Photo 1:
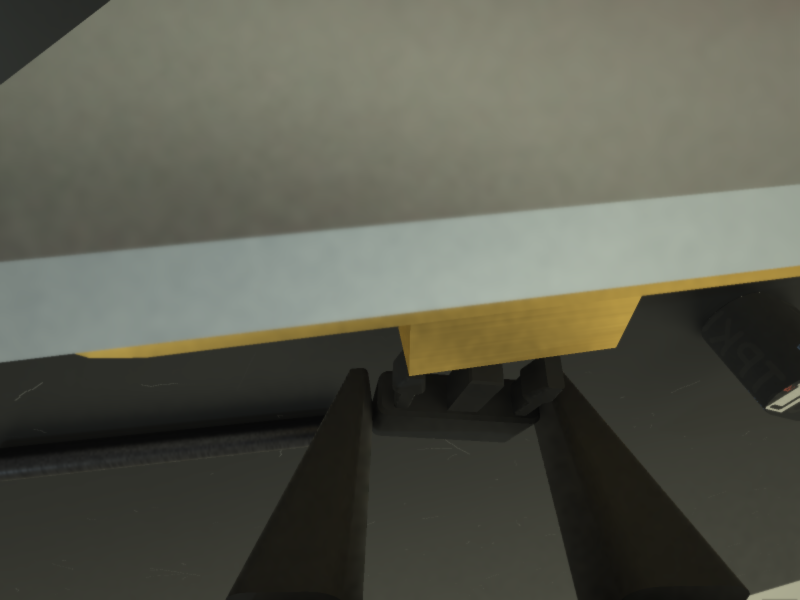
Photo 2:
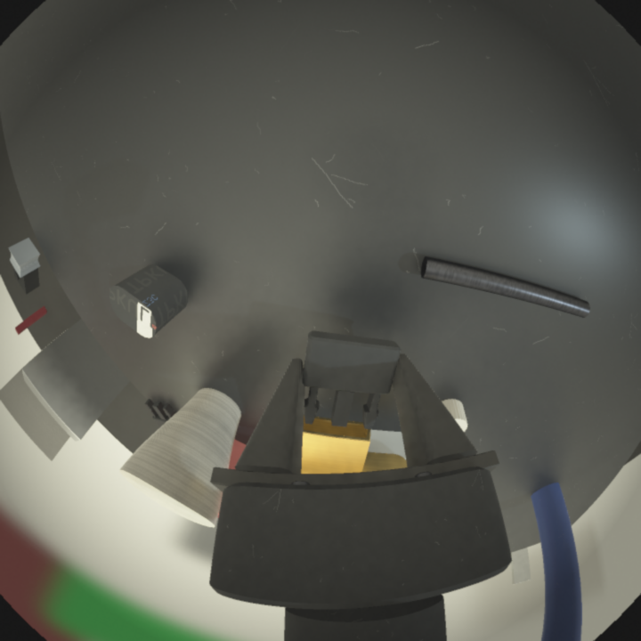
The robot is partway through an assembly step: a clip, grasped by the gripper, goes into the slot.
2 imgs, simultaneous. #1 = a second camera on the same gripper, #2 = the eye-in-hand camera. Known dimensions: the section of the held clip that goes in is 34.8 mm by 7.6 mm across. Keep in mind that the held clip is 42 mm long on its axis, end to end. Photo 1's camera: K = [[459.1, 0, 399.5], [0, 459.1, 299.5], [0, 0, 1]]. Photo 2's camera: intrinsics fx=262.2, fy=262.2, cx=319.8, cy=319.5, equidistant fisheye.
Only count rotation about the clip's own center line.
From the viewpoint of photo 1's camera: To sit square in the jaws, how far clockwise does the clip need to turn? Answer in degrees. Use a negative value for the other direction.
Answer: -2
